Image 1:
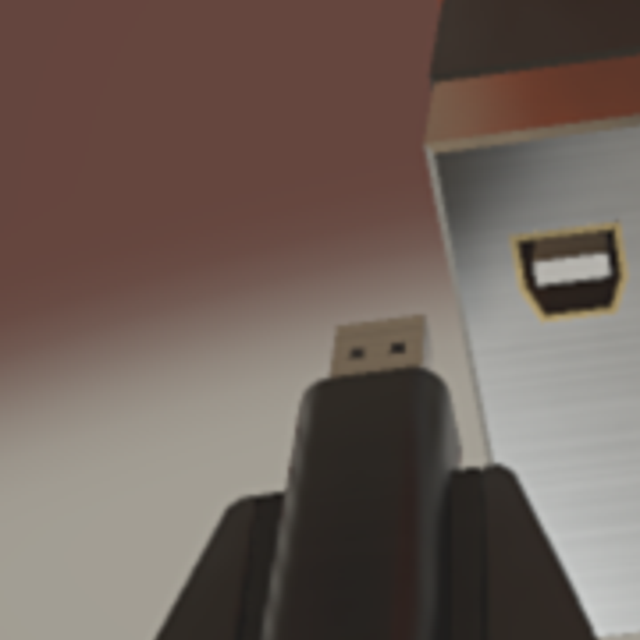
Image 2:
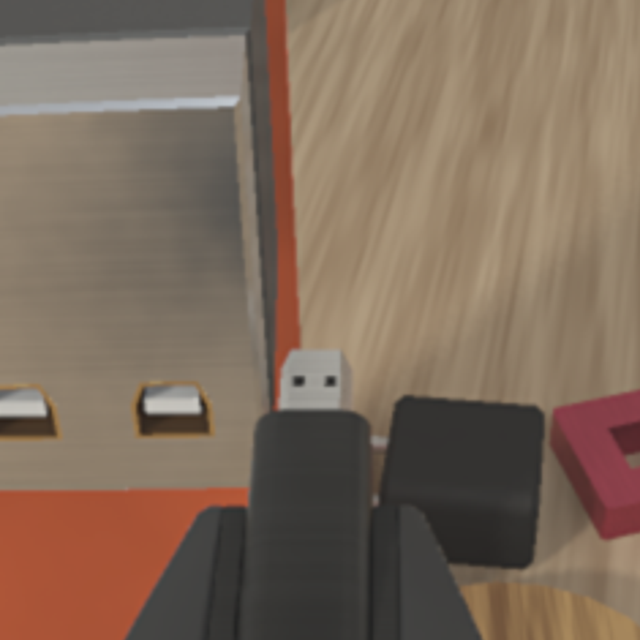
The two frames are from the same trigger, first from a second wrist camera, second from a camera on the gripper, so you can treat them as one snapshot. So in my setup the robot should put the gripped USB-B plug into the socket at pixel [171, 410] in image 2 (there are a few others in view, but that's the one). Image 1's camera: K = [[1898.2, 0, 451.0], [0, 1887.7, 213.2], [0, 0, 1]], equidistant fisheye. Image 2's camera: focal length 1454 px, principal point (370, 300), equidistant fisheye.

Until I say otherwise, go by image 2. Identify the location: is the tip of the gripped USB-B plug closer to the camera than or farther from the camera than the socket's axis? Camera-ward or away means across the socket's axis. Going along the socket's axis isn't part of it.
Closer
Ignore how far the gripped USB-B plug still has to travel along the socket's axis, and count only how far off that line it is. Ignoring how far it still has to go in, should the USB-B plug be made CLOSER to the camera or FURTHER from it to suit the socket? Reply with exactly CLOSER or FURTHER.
FURTHER
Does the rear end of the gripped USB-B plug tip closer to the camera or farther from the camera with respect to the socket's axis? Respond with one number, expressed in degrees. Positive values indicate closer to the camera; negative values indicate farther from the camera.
0
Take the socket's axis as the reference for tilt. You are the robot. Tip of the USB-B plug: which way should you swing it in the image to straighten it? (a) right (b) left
b
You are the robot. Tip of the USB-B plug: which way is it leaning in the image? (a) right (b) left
a
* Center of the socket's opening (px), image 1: (572, 273)
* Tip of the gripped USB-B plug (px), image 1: (388, 353)
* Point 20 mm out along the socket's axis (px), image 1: (571, 396)
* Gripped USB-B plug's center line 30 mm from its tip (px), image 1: (368, 553)
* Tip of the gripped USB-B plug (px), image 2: (317, 372)
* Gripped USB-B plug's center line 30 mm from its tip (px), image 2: (308, 571)
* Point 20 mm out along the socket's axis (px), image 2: (159, 535)
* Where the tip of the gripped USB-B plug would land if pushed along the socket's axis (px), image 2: (317, 370)
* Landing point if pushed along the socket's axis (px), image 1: (389, 351)
